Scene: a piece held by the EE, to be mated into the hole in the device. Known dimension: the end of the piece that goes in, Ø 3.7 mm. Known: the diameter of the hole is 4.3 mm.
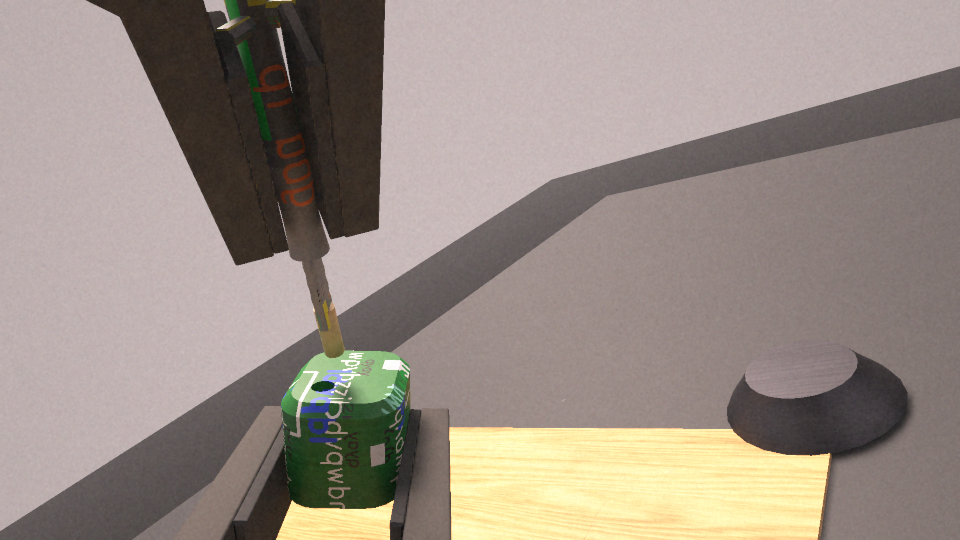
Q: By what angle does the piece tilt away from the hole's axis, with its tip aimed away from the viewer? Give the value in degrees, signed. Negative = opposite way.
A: 16
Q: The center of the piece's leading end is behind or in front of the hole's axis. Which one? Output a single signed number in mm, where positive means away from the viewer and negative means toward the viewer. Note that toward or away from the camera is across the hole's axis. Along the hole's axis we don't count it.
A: 4
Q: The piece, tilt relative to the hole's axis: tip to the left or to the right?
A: right
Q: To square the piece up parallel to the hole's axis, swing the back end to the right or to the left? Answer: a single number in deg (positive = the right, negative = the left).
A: 8
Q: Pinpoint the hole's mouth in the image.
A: (322, 386)
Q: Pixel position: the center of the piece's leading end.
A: (334, 351)
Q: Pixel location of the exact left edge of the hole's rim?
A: (311, 387)
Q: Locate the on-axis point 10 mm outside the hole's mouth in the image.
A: (320, 336)
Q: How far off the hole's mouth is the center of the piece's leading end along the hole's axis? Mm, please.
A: 5 mm
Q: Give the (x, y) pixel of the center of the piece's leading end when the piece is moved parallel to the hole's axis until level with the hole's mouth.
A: (336, 375)
